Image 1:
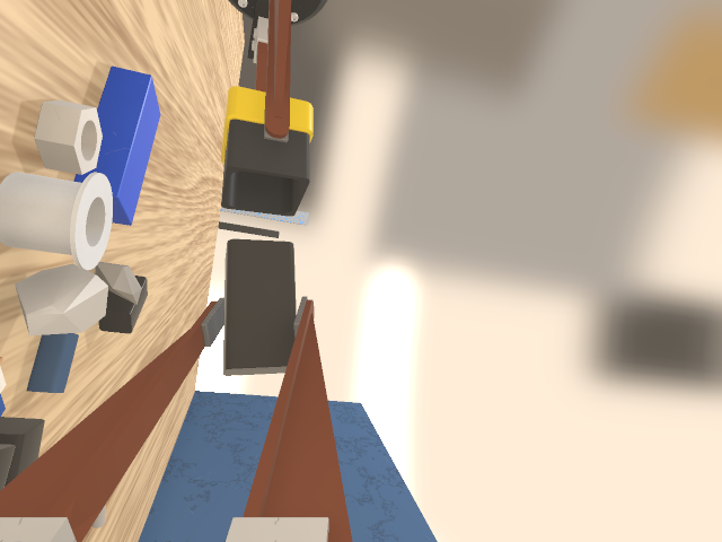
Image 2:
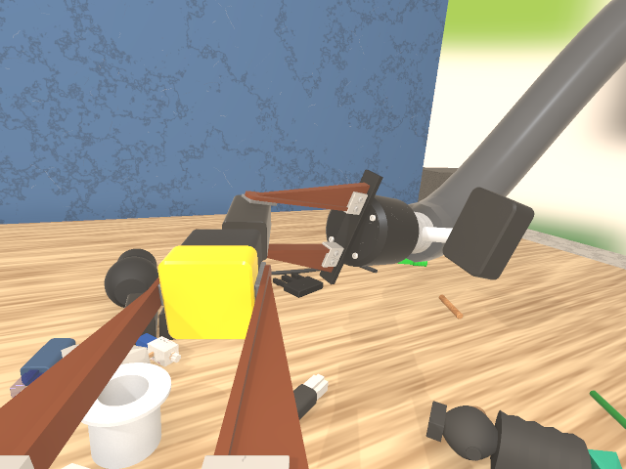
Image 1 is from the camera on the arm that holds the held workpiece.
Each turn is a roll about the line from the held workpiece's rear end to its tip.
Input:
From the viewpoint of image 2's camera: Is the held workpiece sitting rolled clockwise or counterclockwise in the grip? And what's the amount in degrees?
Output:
counterclockwise, 20°

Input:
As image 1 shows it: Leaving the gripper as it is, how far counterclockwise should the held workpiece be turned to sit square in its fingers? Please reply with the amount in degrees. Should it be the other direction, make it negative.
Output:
20

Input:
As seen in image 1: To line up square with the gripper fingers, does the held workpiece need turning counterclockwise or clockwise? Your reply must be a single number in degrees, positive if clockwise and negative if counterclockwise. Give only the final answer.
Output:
-20
